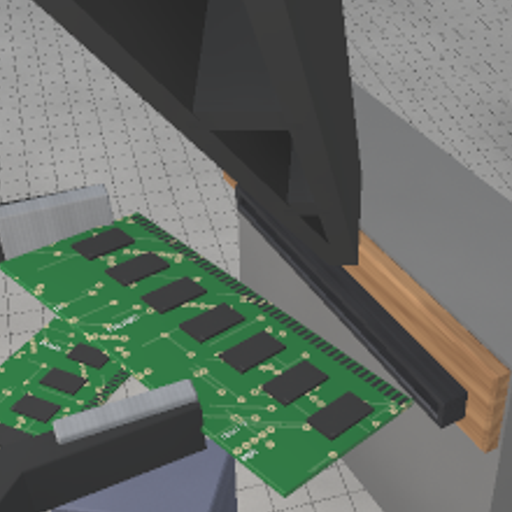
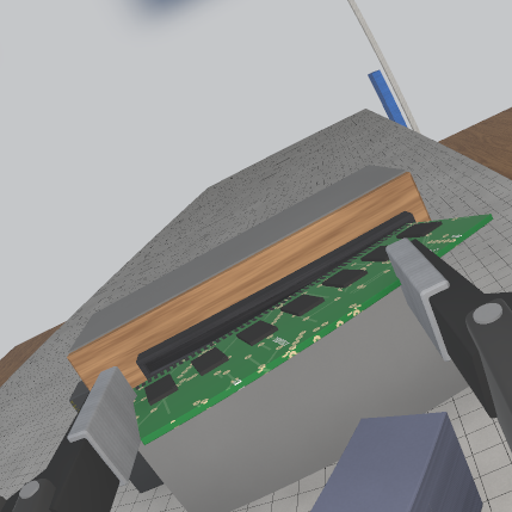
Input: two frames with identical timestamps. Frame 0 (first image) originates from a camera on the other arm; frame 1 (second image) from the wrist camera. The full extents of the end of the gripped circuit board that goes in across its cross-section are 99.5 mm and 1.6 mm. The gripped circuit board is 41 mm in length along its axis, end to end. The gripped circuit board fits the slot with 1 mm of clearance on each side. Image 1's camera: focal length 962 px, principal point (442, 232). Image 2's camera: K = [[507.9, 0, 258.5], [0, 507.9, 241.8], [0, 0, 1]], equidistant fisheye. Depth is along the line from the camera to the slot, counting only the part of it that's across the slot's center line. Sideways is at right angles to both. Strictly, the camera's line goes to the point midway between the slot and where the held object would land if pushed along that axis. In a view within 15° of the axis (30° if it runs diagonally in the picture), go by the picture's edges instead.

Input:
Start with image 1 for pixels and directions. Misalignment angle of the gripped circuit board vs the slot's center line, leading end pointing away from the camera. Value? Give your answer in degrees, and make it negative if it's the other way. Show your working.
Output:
If it were straight, the gripped circuit board would be seen about 69° from end-on
It's seen about 54° from end-on
Its tail end leans 69 - 54 = 15° closer to the camera, so its leading end points farther from the camera
Final answer: 15

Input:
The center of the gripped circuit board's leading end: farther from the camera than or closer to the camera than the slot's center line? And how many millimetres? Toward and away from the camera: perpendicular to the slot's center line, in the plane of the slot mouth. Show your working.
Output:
Image 1: leading end at (263, 299), slot at (325, 292)
Image 2: leading end at (281, 304), slot at (279, 300)
Let g be the gap along the axis, d the offset away from image 1's camera, and s the offset downward in image 1
s ≈ -3.5 mm
In image 1 it looks 15.4 mm out along the axis: 0.91 g + 0.41 d = 15.4
In image 2 it looks 0.0 mm across the axis (right is positive): -0.69 d + 0.73 s = 0.0
Solving: g = 18.6 mm, d = -3.7 mm
Final answer: closer, 3.7 mm

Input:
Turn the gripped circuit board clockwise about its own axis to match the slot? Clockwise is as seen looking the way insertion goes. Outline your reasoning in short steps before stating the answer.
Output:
Across its leading end, its midline runs from (144, 218) to (404, 396)
Matched to the slot, that would run from (144, 222) to (405, 392)
So it's rolled about 2° clockwise
Final answer: no

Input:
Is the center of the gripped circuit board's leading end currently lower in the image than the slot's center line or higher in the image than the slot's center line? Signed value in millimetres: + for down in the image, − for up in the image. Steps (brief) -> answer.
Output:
Leading end at (263, 299), slot at (325, 292)
Gap along the axis ≈ 18.5 mm
Pushed straight in, it lands at (326, 277)
Its miss has a component of 13.2 px up in the image
Scale that way ≈ 3.77 px/mm
Offset = 13.2 / 3.77 = 3.5 mm
Final answer: -3.5

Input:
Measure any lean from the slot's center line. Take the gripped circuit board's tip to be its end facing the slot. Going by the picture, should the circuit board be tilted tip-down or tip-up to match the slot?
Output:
tip-down
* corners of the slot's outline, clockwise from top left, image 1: (240, 196), (435, 402), (434, 413), (240, 206)
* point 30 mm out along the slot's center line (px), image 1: (221, 329)
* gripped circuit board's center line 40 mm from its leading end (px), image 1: (131, 367)
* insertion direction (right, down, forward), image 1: [0.80, -0.28, 0.53]
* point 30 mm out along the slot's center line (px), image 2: (294, 332)
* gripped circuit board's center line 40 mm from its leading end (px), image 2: (341, 319)
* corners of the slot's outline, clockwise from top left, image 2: (147, 364), (407, 223), (411, 233), (152, 372)
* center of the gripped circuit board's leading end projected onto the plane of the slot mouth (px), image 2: (273, 286)
